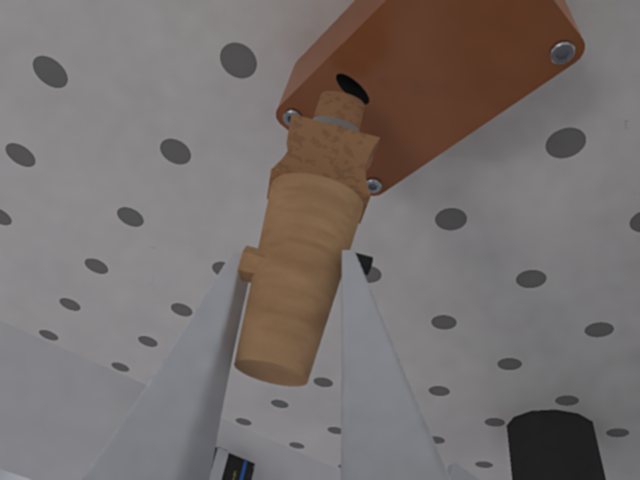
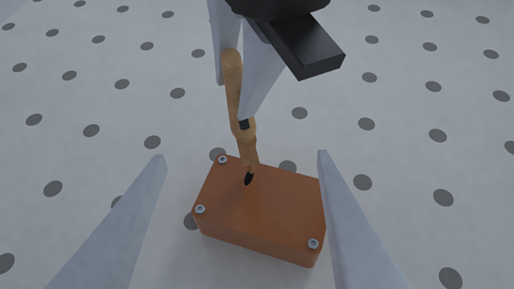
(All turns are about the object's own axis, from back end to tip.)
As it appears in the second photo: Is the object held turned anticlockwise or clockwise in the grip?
clockwise
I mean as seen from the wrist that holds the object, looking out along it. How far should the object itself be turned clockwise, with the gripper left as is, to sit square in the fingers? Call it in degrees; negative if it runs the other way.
-15
